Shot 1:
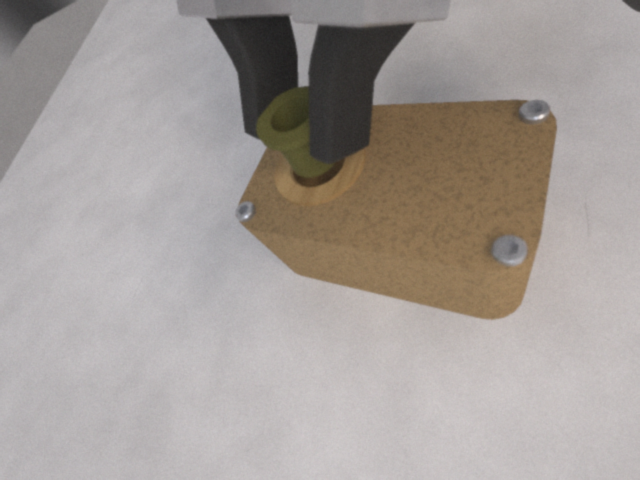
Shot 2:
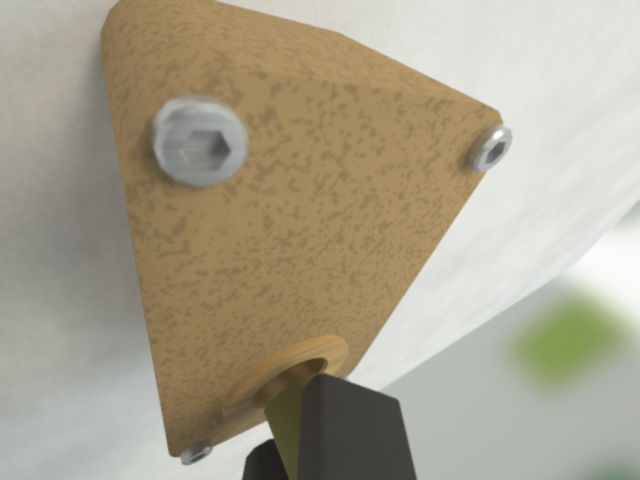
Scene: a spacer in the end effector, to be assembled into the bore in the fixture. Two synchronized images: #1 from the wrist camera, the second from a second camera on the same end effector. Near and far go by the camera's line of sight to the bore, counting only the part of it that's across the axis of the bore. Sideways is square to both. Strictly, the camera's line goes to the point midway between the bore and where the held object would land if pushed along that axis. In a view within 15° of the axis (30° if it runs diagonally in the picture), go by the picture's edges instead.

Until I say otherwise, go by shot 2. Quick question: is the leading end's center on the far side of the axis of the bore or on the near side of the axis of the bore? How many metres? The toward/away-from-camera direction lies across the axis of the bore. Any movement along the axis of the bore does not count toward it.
0.0005 m to the near side
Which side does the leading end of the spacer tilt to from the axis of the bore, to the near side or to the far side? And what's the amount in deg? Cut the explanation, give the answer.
0.2 degrees to the far side
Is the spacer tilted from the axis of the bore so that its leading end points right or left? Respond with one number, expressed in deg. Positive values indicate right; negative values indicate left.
-0.3
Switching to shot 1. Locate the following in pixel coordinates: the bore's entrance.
(317, 162)
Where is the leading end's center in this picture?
(315, 156)
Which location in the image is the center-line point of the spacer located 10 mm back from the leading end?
(301, 133)
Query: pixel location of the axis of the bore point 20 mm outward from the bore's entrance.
(288, 114)
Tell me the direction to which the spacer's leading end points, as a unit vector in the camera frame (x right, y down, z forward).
[0.37, 0.46, 0.81]
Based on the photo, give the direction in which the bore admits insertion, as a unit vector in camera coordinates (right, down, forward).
[0.37, 0.46, 0.80]
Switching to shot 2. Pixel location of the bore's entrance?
(291, 383)
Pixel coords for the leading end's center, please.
(297, 394)
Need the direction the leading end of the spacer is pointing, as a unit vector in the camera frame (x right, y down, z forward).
[-0.48, -0.65, 0.59]
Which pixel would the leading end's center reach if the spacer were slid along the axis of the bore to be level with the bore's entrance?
(292, 382)
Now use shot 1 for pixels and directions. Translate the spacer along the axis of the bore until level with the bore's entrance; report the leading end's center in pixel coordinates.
(318, 162)
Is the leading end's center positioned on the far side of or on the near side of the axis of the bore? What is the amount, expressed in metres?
0.0004 m to the near side
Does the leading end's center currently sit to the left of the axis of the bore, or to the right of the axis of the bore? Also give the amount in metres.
0.0004 m right
